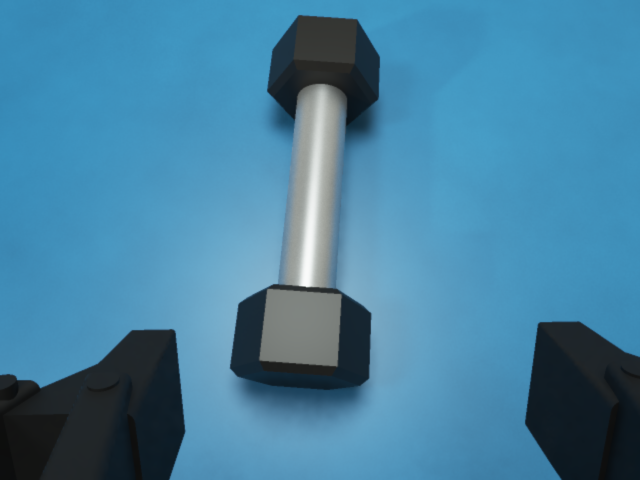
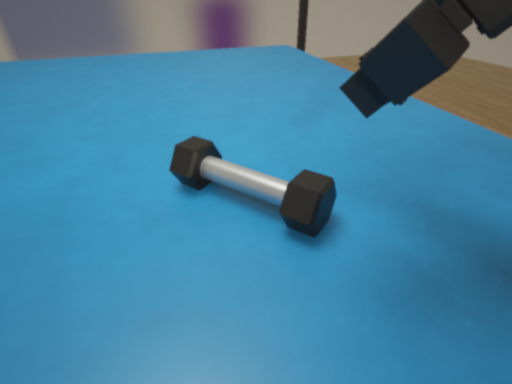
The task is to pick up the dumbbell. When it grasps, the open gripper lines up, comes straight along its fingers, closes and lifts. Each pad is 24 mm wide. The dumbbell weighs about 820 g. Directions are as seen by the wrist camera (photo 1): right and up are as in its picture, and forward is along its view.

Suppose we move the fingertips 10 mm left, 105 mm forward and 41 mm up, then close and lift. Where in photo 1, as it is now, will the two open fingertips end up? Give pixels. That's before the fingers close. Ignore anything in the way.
(224, 209) and (400, 206)

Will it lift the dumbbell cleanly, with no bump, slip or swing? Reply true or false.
false

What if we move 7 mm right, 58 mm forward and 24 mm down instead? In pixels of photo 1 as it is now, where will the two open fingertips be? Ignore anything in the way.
(254, 409) and (480, 404)

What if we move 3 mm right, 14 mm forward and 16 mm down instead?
(209, 438) and (518, 430)

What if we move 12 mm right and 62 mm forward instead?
(269, 330) and (489, 325)

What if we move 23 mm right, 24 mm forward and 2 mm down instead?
(301, 363) and (585, 357)

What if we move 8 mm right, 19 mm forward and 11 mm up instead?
(234, 312) and (531, 306)
